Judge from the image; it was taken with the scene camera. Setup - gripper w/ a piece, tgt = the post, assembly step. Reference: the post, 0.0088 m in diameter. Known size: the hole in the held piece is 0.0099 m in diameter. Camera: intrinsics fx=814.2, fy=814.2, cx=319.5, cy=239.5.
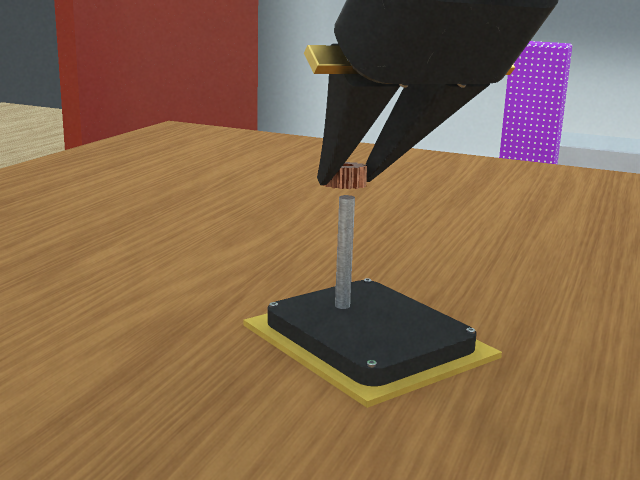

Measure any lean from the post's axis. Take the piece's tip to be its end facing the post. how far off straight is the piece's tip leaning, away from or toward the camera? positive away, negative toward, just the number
-5°
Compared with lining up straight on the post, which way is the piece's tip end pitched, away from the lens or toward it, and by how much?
Toward the lens, 5°
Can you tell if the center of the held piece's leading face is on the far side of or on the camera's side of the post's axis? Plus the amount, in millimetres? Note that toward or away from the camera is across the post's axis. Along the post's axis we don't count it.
Far side, 3.1 mm
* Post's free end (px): (347, 197)
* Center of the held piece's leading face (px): (344, 185)
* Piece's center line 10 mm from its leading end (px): (344, 167)
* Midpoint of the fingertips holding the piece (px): (343, 181)
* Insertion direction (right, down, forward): [-0.03, 0.95, 0.32]
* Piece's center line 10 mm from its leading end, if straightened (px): (345, 167)
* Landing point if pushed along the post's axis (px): (343, 195)
